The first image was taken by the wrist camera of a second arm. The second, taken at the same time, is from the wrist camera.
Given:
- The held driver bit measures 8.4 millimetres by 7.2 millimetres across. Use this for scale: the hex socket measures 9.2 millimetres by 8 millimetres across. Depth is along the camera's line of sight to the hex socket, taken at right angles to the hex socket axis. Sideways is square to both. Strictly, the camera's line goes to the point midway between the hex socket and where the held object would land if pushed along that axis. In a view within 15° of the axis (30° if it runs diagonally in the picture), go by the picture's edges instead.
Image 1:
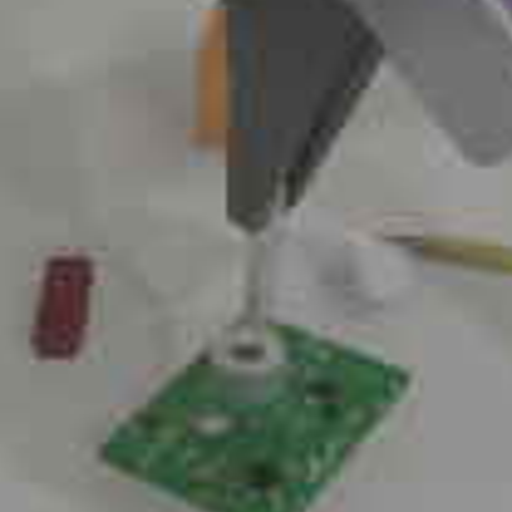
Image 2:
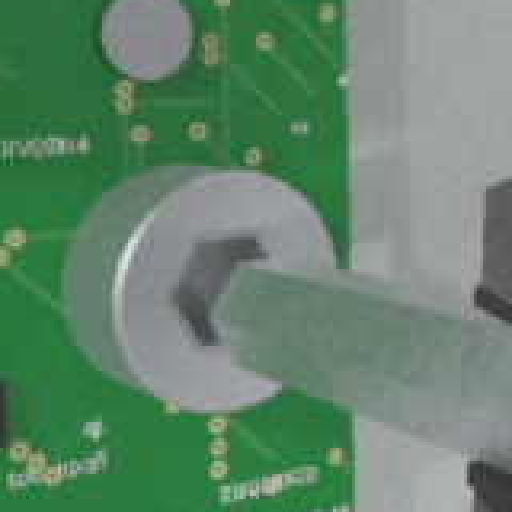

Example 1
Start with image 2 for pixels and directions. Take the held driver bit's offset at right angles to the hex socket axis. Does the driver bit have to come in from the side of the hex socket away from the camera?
No

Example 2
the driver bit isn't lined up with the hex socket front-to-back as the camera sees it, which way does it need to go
back, away from the camera

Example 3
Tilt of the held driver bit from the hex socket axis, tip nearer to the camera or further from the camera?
further

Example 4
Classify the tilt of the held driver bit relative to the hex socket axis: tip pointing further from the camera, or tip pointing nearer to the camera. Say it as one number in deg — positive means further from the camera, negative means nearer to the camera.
+3

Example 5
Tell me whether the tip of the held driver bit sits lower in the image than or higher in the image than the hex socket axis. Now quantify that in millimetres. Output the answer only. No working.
lower, 1 mm

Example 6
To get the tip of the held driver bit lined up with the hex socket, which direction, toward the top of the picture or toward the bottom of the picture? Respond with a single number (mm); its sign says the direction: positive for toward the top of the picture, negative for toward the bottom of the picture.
+1
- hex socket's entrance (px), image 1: (248, 349)
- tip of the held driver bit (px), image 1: (256, 323)
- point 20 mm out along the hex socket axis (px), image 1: (250, 283)
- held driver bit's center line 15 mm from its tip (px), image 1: (261, 274)
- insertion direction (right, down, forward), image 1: [-0.02, 0.82, 0.57]
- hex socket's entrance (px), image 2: (234, 291)
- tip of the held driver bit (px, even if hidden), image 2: (261, 310)
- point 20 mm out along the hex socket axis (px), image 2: (371, 327)
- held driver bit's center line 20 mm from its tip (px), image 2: (404, 353)
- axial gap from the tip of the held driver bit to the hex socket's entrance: 9 mm
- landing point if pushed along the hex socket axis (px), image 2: (207, 295)
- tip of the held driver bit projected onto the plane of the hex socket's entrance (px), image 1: (255, 352)

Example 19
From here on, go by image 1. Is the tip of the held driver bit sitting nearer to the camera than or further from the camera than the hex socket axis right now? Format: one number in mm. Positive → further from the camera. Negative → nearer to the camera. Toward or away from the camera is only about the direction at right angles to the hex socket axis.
-1

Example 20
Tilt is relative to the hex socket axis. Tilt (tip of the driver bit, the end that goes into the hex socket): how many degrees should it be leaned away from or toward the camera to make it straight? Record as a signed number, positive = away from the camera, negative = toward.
-2°

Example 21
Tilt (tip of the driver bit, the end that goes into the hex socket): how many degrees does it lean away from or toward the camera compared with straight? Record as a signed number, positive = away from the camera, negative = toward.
2°
